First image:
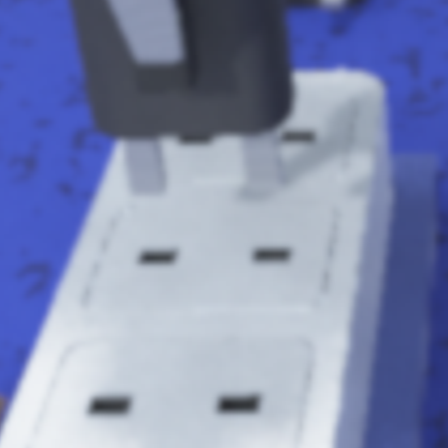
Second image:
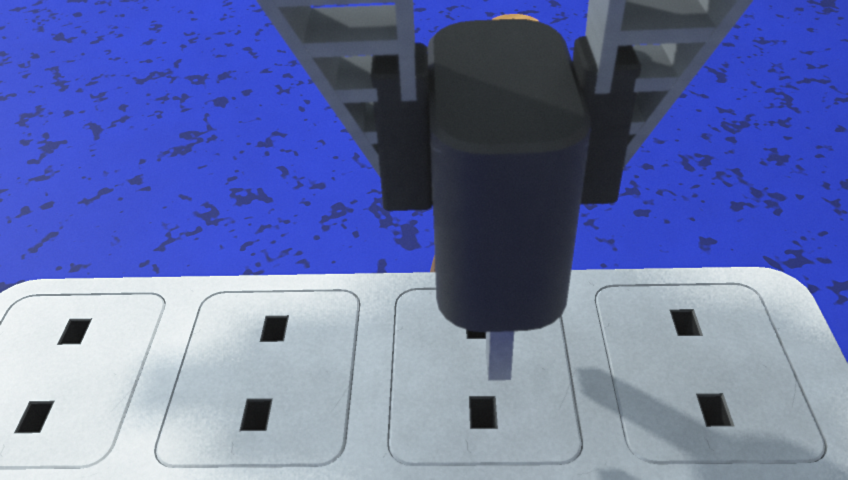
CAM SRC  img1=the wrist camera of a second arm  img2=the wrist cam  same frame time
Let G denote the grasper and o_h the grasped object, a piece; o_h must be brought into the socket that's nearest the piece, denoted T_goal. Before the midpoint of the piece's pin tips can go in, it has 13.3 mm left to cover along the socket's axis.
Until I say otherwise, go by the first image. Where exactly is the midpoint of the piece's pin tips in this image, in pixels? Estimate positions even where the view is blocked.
[207, 190]
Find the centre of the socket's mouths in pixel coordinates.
[214, 255]
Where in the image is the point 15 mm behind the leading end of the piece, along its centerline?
[197, 121]
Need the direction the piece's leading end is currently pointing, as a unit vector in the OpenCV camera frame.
[0.05, 0.84, 0.54]
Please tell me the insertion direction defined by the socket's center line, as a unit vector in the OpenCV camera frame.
[0.05, 0.84, 0.54]
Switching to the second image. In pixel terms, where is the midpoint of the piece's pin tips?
[493, 321]
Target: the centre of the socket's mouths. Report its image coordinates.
[480, 366]
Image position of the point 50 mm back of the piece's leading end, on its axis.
[502, 90]
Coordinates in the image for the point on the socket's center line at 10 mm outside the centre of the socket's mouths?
[481, 333]
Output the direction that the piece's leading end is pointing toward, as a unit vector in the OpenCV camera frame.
[0.04, 0.74, 0.67]
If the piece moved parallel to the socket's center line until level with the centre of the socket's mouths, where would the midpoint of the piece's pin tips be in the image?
[491, 366]
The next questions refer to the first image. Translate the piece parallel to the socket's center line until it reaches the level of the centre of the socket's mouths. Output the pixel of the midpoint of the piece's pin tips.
[216, 249]
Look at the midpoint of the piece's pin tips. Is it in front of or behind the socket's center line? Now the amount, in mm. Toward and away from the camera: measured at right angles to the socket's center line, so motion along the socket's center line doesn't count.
Behind, 2 mm
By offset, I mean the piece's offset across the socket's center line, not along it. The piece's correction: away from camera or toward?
Toward the camera.
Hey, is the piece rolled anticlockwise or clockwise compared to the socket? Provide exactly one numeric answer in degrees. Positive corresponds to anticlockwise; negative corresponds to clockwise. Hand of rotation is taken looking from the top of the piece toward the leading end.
+1
